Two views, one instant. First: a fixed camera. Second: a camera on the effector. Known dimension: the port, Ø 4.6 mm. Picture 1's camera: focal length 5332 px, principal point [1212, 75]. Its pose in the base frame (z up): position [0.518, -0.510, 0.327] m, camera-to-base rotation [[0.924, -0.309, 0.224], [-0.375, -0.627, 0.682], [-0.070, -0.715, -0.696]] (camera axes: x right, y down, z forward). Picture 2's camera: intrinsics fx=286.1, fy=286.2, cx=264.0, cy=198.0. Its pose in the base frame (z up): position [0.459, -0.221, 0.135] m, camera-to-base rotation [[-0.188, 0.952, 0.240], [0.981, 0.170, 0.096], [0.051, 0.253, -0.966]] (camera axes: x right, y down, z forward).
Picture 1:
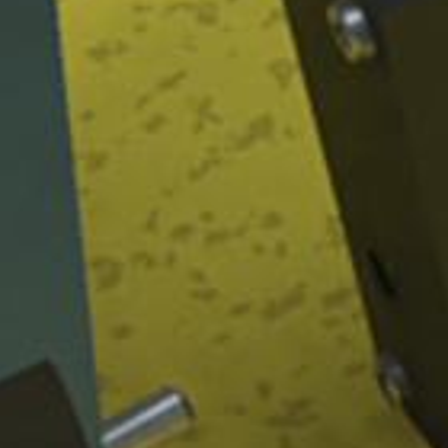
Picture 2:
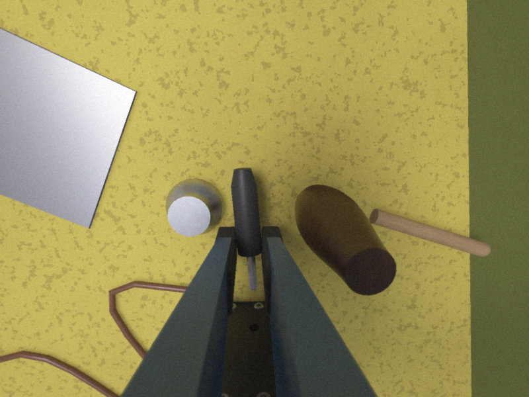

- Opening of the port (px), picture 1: [382, 274]
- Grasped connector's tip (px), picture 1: [185, 402]
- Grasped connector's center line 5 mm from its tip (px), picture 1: [130, 433]
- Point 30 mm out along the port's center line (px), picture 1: [37, 437]
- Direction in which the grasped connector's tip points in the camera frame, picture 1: [0.79, -0.48, 0.38]
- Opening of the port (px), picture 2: [254, 327]
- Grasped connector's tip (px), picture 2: [253, 288]
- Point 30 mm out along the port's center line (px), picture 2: [254, 268]
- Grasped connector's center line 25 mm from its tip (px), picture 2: [248, 236]
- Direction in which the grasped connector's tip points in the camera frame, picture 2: [0.07, 0.97, 0.24]
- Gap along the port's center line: 18.2 mm
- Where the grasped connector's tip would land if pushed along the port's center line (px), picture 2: [253, 322]
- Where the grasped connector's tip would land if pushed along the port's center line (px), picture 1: [390, 304]
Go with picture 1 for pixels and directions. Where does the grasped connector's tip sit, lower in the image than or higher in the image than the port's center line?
Lower
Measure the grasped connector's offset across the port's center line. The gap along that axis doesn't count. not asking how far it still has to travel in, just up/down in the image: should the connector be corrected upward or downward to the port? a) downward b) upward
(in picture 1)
b
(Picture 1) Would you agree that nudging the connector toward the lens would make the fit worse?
No
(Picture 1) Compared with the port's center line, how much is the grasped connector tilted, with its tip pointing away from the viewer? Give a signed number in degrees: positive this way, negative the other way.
3
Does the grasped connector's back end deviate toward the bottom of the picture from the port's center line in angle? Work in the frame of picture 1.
Yes
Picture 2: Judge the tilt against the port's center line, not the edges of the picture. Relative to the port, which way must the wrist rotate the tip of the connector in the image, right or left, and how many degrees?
Left, 5 degrees
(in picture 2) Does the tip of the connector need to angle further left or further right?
Further left
